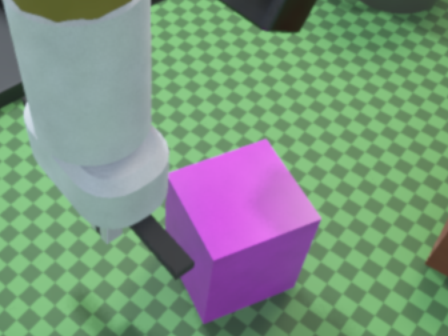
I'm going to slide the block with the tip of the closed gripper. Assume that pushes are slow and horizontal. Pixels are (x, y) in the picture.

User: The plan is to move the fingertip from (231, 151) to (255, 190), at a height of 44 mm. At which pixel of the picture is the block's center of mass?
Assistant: (234, 233)

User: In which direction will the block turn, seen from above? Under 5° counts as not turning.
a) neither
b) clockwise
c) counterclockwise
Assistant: b
